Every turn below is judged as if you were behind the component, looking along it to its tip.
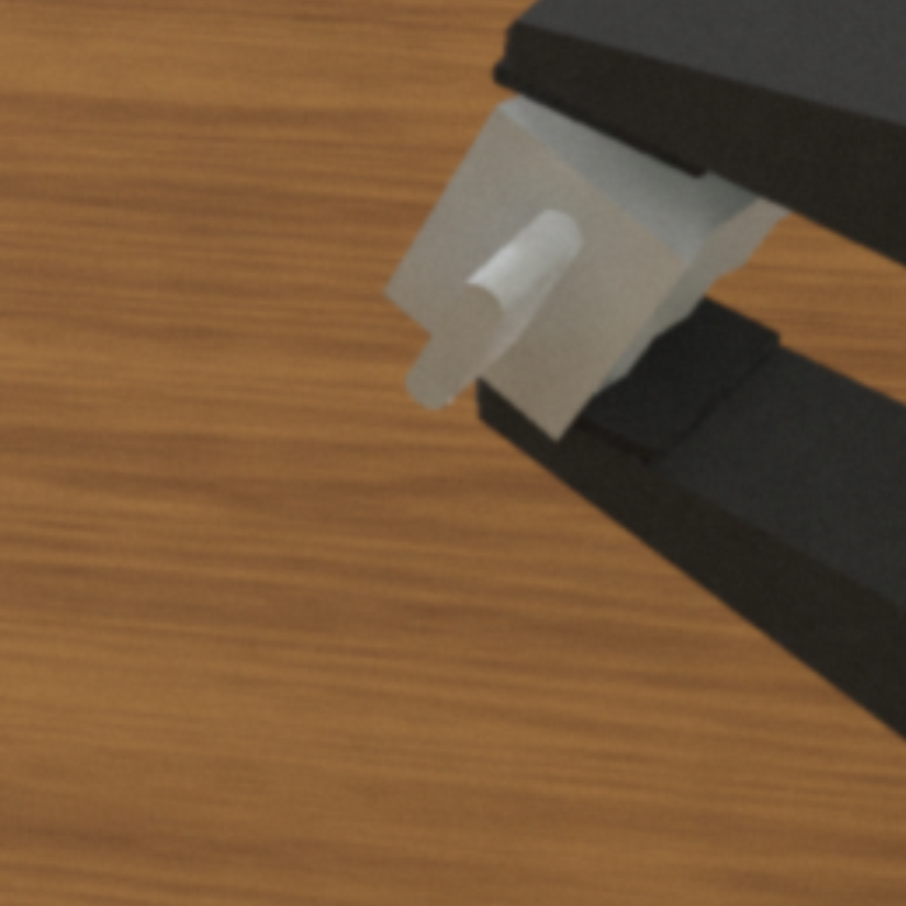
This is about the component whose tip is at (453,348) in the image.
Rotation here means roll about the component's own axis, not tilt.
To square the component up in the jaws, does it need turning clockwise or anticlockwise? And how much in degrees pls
19.8 degrees clockwise

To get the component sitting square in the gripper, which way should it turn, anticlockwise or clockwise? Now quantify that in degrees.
19.8 degrees clockwise
